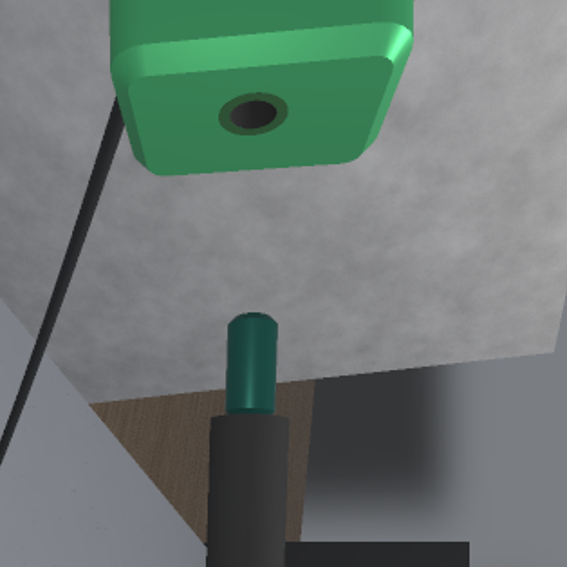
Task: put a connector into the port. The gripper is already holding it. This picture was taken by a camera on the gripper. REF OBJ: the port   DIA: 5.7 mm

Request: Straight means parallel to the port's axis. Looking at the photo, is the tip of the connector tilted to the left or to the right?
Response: To the right.
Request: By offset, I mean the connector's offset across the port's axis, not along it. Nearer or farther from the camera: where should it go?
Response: farther
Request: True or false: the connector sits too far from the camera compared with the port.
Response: False
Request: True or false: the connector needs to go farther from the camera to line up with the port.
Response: True
